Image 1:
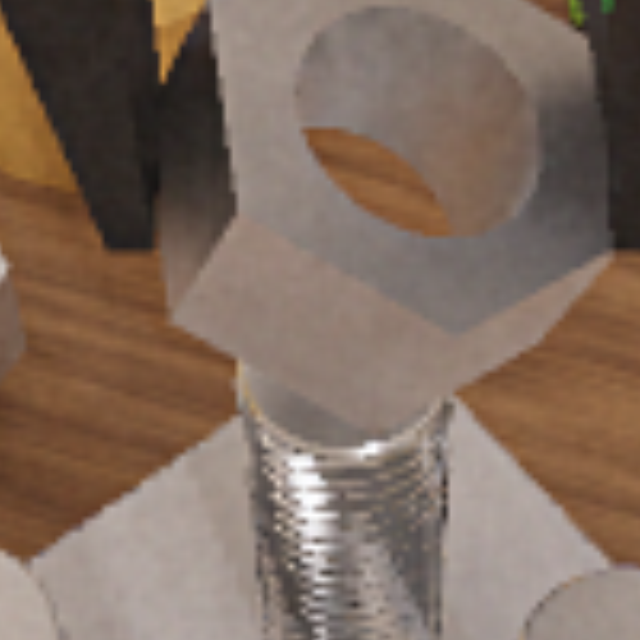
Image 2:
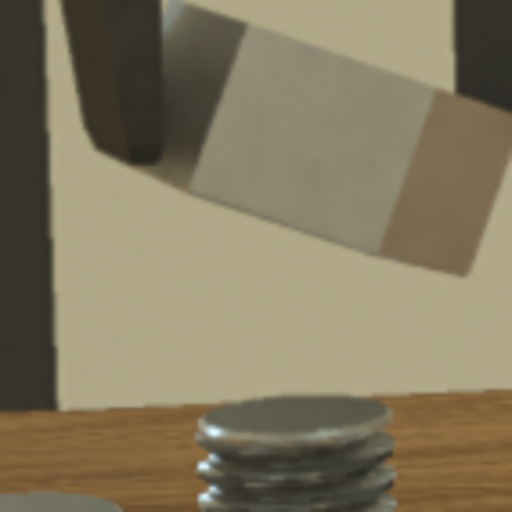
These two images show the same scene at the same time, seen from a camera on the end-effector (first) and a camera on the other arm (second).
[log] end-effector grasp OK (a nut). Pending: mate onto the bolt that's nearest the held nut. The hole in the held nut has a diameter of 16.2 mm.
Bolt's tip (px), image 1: (345, 359)
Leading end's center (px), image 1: (341, 234)
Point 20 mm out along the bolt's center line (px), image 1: (340, 195)
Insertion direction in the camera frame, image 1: [0.00, 0.38, 0.93]
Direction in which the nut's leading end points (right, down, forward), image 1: [-0.37, 0.33, 0.87]
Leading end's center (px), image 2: (290, 219)
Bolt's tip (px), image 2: (295, 413)
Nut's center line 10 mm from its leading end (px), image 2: (333, 100)
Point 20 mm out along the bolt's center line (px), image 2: (288, 165)
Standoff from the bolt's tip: 15.6 mm
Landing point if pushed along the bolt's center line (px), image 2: (295, 413)
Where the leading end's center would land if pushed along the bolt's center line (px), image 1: (345, 359)

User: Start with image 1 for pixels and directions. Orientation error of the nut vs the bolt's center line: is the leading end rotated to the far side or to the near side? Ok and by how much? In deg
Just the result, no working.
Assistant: 2° to the far side

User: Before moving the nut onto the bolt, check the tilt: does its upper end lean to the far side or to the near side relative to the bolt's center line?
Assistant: Near side

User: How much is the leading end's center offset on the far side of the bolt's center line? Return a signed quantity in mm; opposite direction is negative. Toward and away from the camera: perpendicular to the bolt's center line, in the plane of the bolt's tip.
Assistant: 0.0

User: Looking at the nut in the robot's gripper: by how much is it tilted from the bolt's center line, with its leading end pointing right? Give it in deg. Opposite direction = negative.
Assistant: -22

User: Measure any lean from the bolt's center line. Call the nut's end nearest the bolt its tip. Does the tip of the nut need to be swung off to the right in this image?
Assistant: Yes.
